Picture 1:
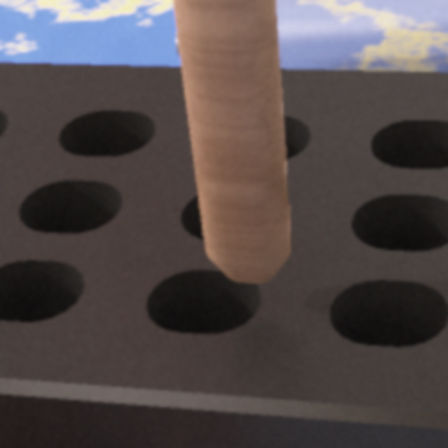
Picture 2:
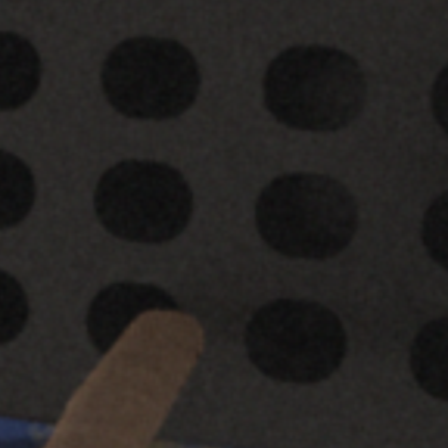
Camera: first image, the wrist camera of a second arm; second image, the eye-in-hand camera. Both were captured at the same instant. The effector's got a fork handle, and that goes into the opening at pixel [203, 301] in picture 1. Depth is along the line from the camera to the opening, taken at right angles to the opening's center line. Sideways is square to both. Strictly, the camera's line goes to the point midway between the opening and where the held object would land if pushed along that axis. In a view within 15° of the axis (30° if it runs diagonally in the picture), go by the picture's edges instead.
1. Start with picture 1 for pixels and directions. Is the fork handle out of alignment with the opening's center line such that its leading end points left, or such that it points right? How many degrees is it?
2° left
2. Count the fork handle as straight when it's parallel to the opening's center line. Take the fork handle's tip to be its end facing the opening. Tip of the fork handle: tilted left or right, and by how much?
Left by 2°
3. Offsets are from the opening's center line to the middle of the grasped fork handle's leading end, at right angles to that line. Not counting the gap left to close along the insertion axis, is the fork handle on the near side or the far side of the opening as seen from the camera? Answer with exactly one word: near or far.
near
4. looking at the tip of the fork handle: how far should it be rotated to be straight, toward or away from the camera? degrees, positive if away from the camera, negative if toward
-6°
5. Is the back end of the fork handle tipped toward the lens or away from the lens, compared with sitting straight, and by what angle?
Toward the lens, 6°
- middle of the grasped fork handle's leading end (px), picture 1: (250, 269)
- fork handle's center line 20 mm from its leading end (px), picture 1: (239, 149)
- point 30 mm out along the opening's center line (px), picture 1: (167, 108)
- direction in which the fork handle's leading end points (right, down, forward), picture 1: [0.05, 0.66, 0.75]
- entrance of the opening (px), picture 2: (134, 323)
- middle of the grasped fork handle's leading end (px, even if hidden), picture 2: (171, 331)
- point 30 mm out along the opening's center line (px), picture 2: (77, 356)
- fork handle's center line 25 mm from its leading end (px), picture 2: (139, 378)
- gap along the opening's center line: 5.6 mm
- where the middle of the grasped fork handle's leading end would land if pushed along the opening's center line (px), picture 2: (179, 325)
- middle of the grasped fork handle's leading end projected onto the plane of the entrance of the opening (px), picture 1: (255, 302)
